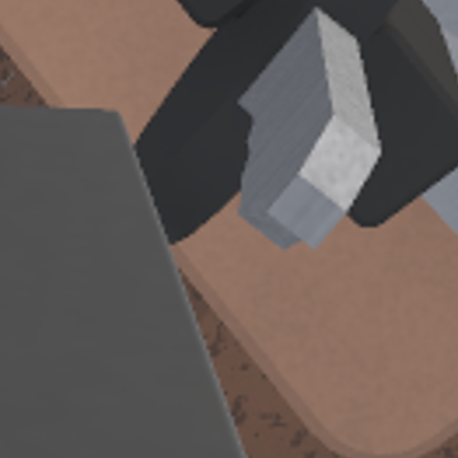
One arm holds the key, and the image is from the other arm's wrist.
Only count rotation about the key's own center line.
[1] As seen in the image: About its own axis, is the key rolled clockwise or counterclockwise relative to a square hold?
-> Counterclockwise
